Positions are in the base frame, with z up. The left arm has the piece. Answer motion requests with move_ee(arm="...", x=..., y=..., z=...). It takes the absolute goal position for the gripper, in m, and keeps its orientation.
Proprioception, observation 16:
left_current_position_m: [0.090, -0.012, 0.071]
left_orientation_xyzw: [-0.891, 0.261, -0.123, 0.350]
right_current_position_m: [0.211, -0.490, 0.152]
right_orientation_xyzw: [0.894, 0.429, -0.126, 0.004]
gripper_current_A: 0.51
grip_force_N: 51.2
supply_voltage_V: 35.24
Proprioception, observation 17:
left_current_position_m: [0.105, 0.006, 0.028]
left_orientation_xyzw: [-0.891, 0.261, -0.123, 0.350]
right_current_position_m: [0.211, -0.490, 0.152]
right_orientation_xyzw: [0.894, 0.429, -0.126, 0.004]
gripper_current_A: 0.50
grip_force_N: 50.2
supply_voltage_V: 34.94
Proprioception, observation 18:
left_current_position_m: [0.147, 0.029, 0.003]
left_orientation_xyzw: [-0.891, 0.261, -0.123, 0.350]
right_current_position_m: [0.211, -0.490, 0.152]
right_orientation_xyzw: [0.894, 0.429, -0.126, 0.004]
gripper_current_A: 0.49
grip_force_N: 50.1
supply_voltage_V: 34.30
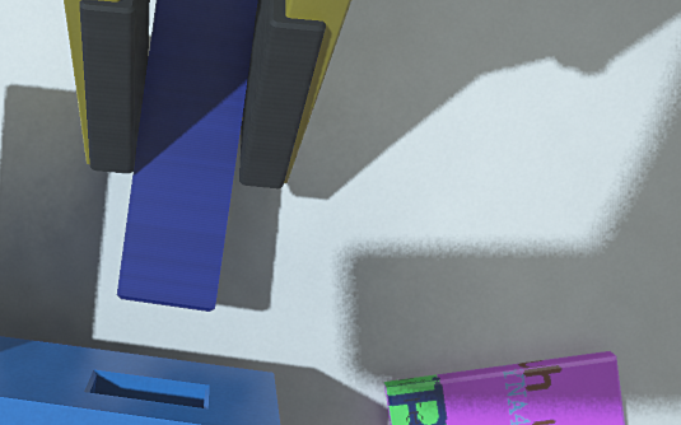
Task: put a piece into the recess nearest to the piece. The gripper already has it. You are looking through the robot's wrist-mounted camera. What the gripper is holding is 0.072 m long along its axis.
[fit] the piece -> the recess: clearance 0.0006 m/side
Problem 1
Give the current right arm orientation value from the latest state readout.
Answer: [0.894, 0.429, -0.126, 0.004]

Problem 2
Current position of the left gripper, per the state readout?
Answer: [0.147, 0.029, 0.003]

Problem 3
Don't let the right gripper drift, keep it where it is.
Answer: move_ee(arm="right", x=0.211, y=-0.490, z=0.152)
